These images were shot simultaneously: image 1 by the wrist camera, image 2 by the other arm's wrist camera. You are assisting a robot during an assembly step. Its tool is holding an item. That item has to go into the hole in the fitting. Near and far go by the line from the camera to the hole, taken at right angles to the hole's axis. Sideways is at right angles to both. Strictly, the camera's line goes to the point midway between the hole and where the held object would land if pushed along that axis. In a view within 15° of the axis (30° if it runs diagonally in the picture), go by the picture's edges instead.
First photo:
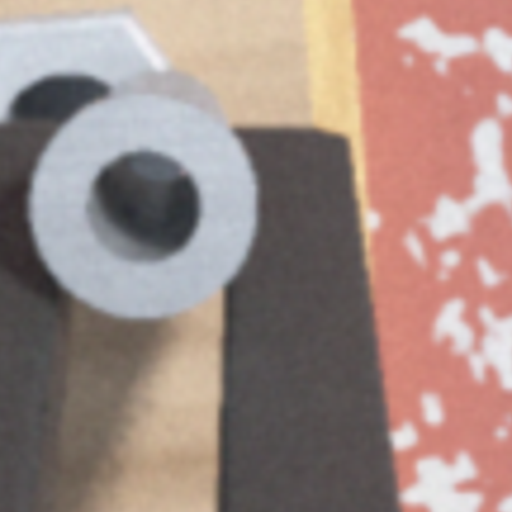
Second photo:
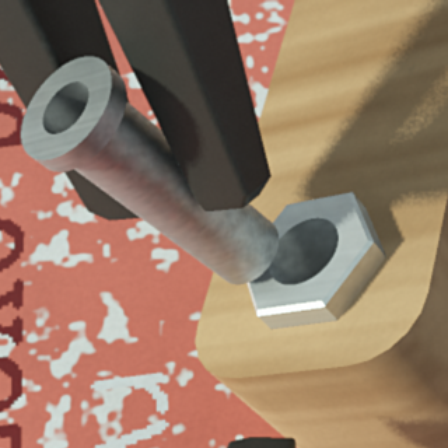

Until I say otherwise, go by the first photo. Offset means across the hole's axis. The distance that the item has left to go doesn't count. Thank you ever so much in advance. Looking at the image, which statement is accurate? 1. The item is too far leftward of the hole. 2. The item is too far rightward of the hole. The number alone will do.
2
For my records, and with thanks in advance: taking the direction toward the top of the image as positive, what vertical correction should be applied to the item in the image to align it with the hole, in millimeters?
-0.9 mm
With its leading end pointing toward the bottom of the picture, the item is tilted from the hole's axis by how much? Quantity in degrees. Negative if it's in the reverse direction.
7
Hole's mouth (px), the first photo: (69, 141)
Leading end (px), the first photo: (161, 135)
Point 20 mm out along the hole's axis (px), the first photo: (36, 237)
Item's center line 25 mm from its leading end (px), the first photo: (145, 200)
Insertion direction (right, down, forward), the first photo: [0.00, -0.23, 0.97]
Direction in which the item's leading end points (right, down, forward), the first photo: [-0.01, -0.11, 0.99]
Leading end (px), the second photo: (248, 251)
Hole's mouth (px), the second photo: (303, 251)
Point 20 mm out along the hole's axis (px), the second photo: (191, 127)
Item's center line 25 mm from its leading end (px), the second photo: (82, 120)
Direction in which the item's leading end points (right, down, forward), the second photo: [0.49, 0.36, 0.79]
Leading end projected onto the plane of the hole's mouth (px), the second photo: (258, 261)
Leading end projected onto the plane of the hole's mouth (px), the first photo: (163, 127)
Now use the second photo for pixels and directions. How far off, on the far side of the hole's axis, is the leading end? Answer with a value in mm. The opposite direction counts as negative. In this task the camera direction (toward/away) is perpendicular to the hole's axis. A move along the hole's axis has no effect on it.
3.8
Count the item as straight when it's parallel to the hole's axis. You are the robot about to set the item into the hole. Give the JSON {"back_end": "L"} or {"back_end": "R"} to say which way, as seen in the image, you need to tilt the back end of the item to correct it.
{"back_end": "R"}
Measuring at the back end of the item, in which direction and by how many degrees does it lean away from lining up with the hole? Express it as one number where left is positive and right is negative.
+6°
